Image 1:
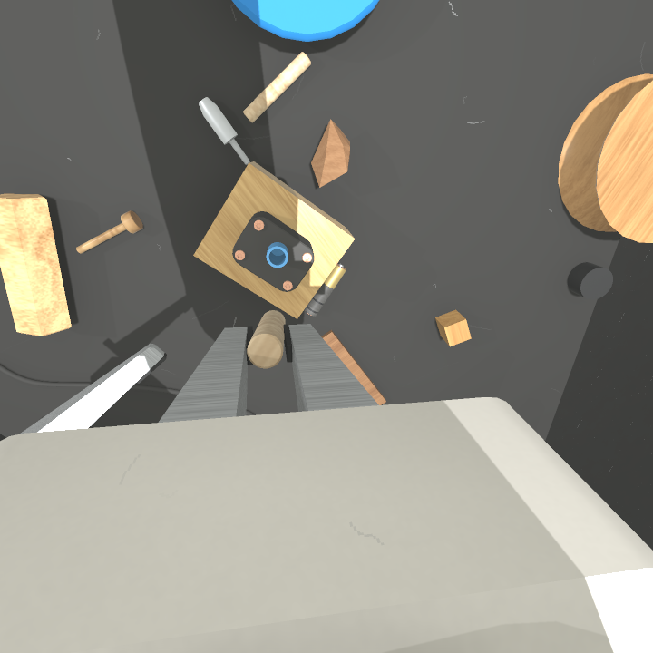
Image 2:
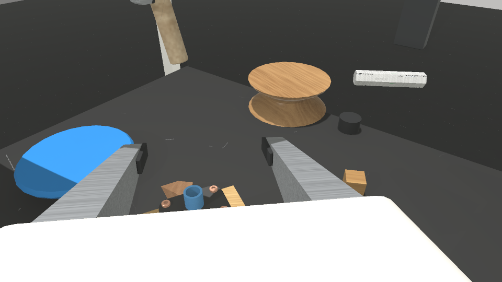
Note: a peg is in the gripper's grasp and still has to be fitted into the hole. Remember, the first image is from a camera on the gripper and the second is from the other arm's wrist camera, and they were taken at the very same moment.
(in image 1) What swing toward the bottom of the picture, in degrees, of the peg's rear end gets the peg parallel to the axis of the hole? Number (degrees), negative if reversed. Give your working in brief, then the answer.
Tip at (273, 322)
50 mm back along its center line: (265, 349)
If it were straight, that would be at (268, 394)
The difference has a component of 41.9 px toward the top of the picture
At about 3.46 px/mm, that's 41.9 / 3.46 = 12.1 mm
Its rear end leans asin(12.1 / 50) = 14° that way, so its tip points toward the bottom of the picture
Answer: 14

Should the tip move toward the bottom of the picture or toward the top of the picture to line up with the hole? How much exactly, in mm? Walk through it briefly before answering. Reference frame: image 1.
Tip at (273, 322), hole at (277, 257)
Gap along the axis ≈ 88.1 mm
Pushed straight in, it lands at (277, 263)
Its miss has a component of 6.2 px toward the bottom of the picture
Scale that way ≈ 1.75 px/mm
Offset = 6.2 / 1.75 = 3.5 mm
Answer: Up, 3.5 mm

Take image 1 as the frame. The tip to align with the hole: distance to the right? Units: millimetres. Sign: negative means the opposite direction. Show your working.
Tip at (273, 322), hole at (277, 257)
Gap along the axis ≈ 88.1 mm
Pushed straight in, it lands at (277, 263)
Its miss has a component of 0.2 px to the right
Scale that way ≈ 1.79 px/mm
Offset = 0.2 / 1.79 = 0.1 mm
Answer: -0.1

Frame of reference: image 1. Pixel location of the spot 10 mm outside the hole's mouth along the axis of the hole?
(276, 261)

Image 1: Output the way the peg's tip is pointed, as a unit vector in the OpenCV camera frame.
[-0.09, -0.15, 0.99]

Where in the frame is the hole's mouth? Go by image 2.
(192, 191)

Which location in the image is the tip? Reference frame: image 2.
(179, 61)

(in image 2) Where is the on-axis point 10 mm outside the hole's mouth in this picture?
(191, 180)

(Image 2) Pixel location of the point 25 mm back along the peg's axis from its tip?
(161, 6)

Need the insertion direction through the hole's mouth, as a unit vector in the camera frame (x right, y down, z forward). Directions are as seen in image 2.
[0.00, 0.81, 0.59]

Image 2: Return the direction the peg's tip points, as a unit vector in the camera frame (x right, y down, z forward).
[0.21, 0.86, 0.47]

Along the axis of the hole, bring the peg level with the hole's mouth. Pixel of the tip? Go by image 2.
(197, 193)

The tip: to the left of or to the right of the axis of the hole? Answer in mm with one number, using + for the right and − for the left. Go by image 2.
2.6

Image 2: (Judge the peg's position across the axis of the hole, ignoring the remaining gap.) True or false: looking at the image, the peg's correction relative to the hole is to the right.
False
